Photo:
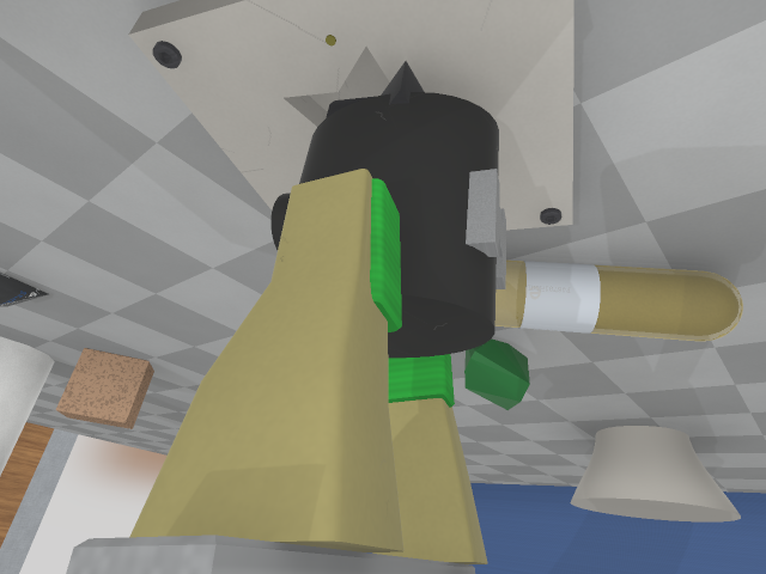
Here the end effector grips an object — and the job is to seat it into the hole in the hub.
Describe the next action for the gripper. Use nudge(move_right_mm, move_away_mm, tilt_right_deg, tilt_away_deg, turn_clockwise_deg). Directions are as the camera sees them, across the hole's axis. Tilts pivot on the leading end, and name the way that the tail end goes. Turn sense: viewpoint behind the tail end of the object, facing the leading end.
nudge(-7.3, 4.0, 0, 0, 0)
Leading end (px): (403, 124)
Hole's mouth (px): (370, 127)
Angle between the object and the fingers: 7.9 degrees
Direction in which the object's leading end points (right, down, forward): [0.13, -0.87, 0.48]
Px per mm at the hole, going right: 4.4
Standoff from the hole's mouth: 1 mm
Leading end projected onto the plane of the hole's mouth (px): (404, 120)
